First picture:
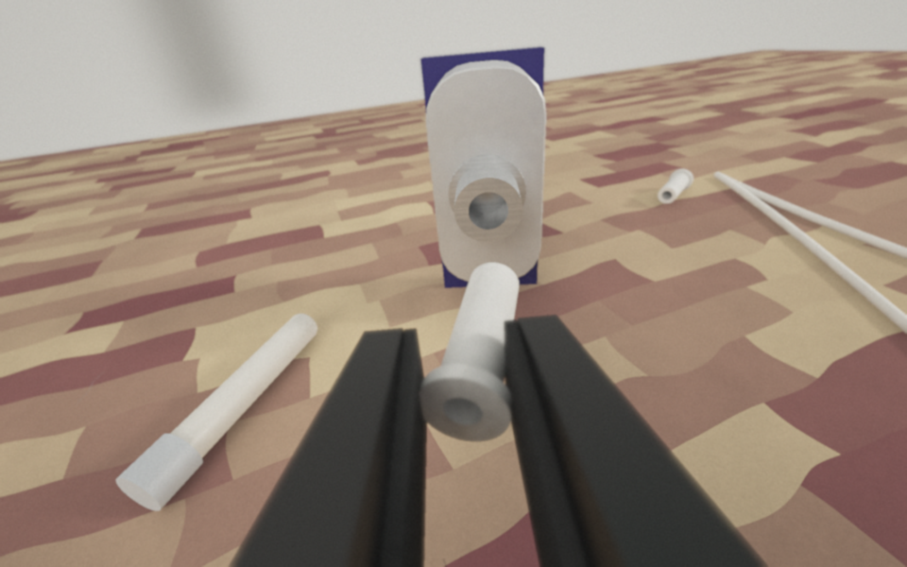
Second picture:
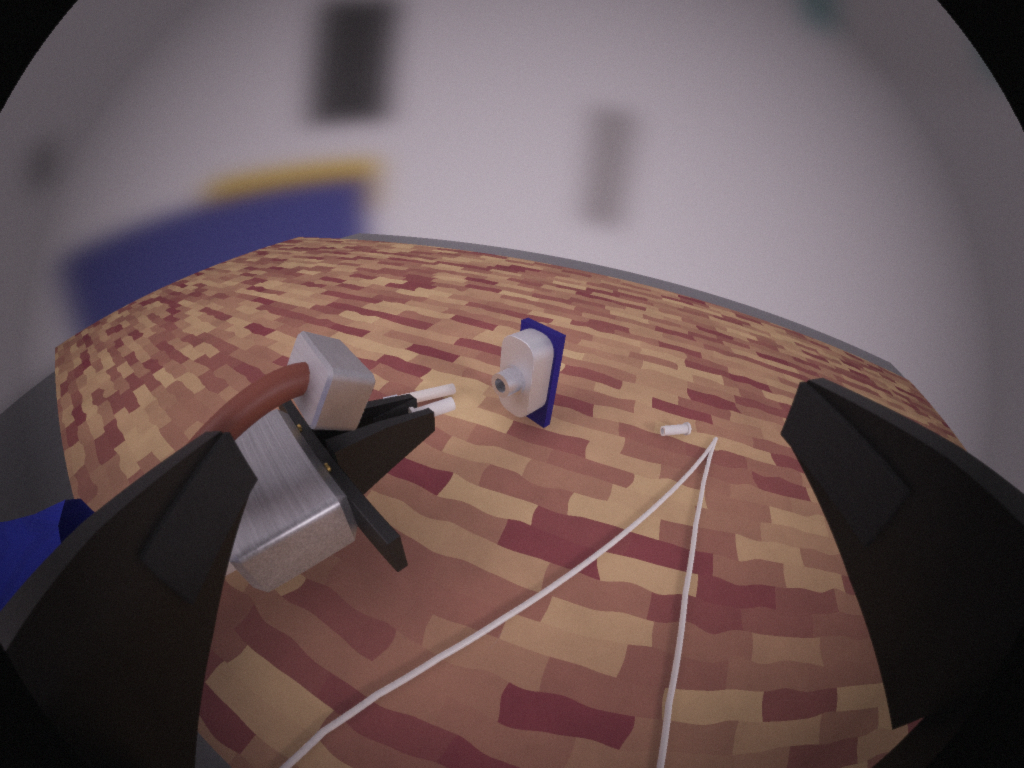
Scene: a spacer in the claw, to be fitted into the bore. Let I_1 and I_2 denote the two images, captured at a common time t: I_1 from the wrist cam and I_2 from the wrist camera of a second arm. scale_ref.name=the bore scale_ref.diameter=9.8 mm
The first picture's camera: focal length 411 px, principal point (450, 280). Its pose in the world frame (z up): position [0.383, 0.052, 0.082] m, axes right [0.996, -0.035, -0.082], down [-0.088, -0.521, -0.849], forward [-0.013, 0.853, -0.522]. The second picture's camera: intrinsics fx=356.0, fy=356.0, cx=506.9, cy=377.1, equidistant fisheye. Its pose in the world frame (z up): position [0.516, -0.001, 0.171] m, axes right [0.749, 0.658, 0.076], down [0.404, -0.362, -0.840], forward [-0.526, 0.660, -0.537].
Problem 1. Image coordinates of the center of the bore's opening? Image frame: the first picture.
(488, 211)
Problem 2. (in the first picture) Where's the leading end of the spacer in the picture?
(494, 283)
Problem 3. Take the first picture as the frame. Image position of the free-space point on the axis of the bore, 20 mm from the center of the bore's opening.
(491, 248)
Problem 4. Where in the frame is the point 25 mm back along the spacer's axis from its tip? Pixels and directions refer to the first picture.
(464, 406)
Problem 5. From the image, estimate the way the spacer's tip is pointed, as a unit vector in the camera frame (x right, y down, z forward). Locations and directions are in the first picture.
[0.22, -0.55, 0.80]
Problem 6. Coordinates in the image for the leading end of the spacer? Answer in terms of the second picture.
(452, 403)
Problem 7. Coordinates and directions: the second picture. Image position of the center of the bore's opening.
(500, 385)
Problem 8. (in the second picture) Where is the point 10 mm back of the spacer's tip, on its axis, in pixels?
(436, 408)
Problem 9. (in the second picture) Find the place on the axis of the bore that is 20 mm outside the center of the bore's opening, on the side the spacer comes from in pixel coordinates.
(476, 396)
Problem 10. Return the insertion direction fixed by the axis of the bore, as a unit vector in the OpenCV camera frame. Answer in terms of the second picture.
[0.72, -0.33, 0.61]
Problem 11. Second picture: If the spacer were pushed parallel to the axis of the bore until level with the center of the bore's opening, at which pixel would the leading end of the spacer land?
(500, 381)
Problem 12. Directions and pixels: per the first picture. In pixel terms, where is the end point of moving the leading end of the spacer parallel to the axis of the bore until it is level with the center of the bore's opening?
(487, 198)
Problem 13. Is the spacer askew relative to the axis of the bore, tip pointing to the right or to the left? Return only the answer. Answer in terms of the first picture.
Right
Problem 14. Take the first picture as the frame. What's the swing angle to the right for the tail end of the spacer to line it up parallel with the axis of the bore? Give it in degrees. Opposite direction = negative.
10
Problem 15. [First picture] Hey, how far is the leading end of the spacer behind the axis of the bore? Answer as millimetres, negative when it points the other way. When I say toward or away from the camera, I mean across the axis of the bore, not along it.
-3
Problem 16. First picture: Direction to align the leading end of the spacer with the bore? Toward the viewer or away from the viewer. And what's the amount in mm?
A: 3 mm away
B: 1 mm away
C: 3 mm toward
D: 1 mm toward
A
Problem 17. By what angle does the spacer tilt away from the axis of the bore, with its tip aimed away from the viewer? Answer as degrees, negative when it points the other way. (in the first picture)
-1
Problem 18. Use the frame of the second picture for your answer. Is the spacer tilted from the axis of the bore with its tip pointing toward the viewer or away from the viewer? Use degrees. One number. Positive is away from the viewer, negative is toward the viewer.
-9
